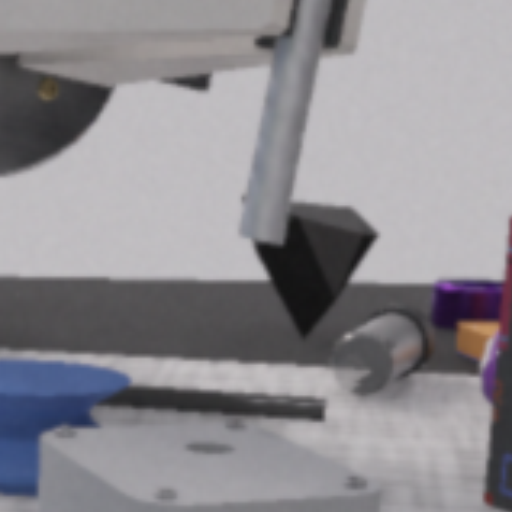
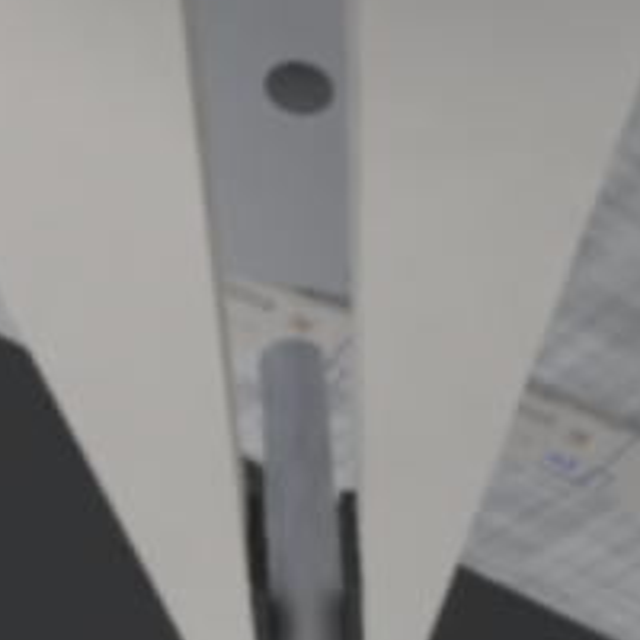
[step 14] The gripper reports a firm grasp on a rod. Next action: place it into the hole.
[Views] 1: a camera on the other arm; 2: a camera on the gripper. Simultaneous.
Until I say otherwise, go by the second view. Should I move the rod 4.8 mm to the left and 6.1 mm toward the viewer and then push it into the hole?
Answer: Not yet. Tilt the rod's back end 10 degrees to the left and 3 degrees away from the viewer, pivoting on its leading end. Then make that move, and push it straight in.
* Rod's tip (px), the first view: (260, 240)
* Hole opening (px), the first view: (209, 448)
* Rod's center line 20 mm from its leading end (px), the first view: (283, 124)
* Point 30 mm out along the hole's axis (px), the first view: (218, 282)
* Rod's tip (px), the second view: (292, 359)
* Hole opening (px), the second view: (299, 88)
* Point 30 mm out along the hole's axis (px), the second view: (267, 267)
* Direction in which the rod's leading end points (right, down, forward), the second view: [-0.07, -0.86, 0.50]
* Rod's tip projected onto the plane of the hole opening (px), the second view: (330, 130)
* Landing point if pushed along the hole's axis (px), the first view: (247, 454)

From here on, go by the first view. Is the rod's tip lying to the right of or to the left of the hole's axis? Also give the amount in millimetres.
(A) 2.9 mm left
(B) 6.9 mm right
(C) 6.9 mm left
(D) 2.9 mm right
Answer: B

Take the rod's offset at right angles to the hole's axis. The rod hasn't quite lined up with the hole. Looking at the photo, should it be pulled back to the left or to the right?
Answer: It should be pulled back to the left.
